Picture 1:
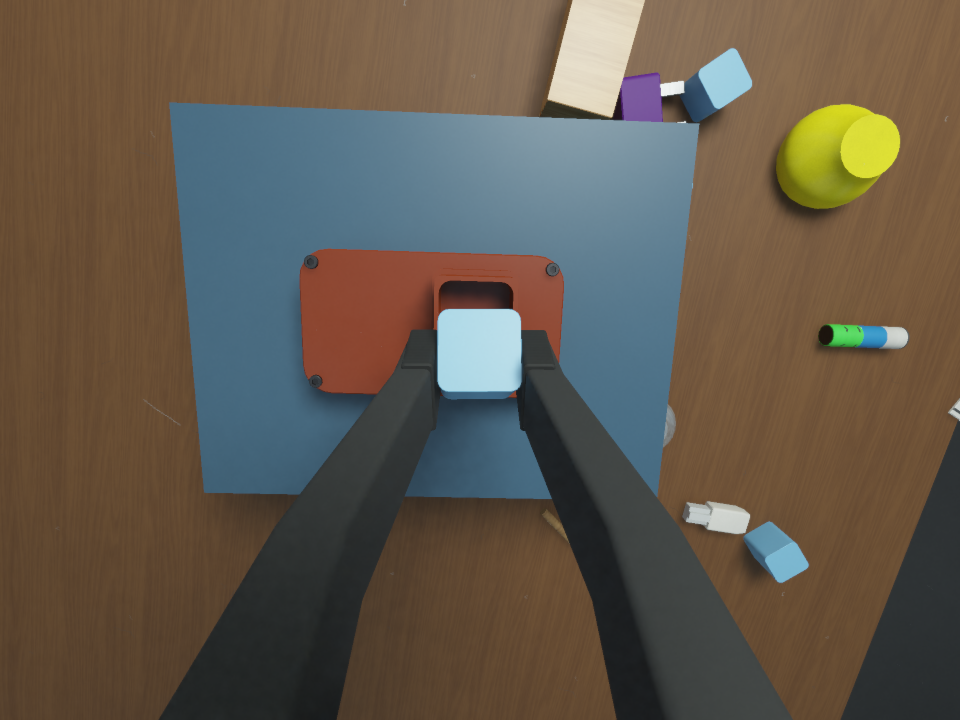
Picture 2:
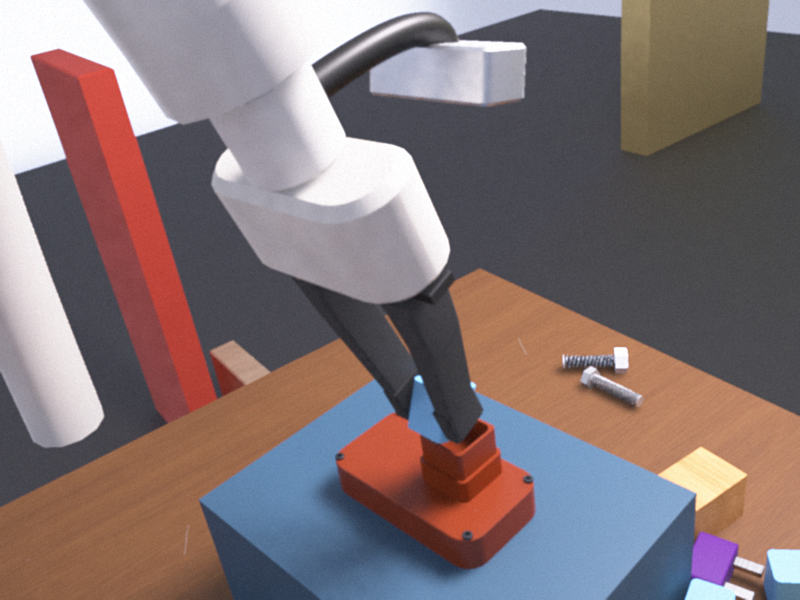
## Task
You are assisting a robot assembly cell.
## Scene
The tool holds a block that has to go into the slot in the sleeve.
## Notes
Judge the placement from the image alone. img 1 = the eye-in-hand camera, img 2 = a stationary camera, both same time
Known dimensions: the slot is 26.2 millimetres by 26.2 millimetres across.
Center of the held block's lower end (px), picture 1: (476, 363)
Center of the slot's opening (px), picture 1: (475, 318)
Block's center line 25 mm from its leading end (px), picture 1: (479, 350)
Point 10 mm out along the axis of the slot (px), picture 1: (475, 322)
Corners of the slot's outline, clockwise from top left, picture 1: (438, 280), (514, 282), (510, 356), (437, 354)
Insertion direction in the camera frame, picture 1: [-0.02, -0.20, 0.98]
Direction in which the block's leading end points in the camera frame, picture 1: [-0.04, 0.16, 0.99]
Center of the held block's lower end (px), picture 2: (437, 429)
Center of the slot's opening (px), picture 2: (456, 430)
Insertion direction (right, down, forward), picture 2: [0.13, 0.86, 0.50]
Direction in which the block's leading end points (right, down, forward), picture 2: [-0.13, 0.95, 0.27]
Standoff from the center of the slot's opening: 1.1 cm
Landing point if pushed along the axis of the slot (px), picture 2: (439, 445)
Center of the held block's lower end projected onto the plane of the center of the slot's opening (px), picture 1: (476, 357)

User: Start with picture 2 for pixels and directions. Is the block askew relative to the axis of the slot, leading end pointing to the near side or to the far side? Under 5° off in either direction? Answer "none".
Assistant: Near side

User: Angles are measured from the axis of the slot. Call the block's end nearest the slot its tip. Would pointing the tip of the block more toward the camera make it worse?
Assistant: Yes

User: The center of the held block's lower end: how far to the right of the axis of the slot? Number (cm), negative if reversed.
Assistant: -1.0

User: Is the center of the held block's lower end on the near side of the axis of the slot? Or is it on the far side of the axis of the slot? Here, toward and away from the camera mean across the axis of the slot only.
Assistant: Near side

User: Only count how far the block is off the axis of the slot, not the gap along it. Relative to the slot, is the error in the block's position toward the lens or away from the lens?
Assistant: Toward the lens

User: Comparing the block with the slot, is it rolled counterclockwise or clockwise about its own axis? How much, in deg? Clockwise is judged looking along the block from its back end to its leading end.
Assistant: Counterclockwise, 2°

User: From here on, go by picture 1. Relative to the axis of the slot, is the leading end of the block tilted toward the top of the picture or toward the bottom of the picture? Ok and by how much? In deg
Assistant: Down, 21°

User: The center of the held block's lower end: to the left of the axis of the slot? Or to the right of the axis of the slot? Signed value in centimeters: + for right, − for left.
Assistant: 0.0
